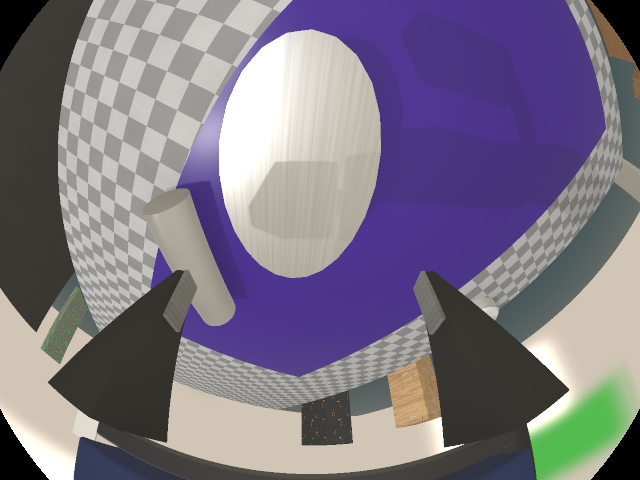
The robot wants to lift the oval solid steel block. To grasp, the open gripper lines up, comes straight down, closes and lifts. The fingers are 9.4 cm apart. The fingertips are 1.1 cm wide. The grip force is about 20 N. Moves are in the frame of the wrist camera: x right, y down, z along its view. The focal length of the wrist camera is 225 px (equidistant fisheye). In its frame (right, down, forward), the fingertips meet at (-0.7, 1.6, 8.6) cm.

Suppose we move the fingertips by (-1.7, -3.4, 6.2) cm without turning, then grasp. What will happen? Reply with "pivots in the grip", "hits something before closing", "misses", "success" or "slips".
slips
